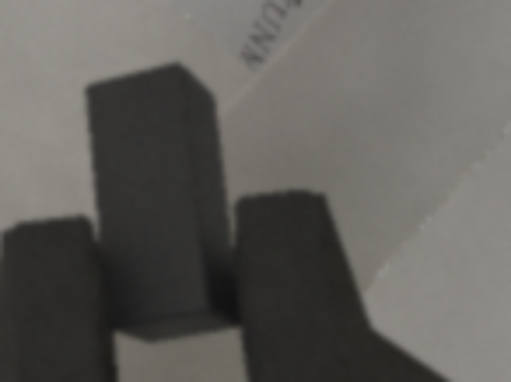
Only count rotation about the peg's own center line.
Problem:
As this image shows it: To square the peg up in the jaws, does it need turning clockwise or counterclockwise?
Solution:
Clockwise
